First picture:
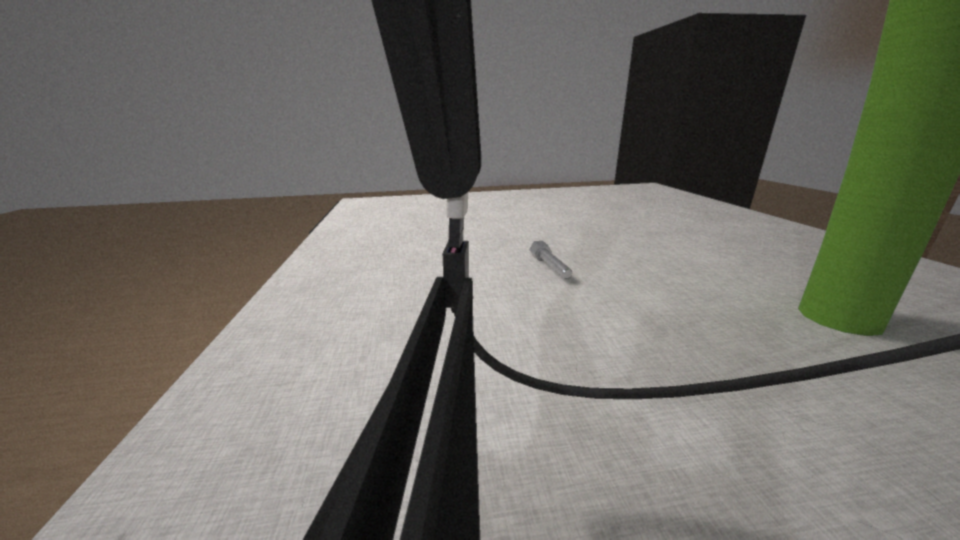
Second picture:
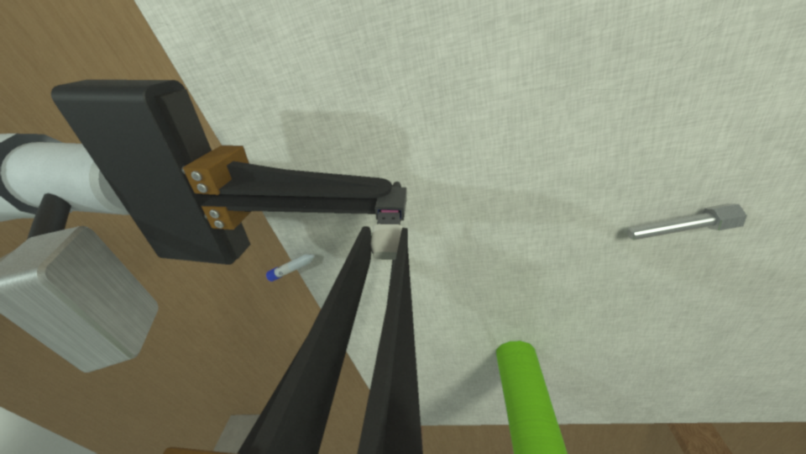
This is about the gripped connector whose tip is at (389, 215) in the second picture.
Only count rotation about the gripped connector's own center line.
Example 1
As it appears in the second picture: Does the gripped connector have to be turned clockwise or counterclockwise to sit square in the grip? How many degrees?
1° counterclockwise
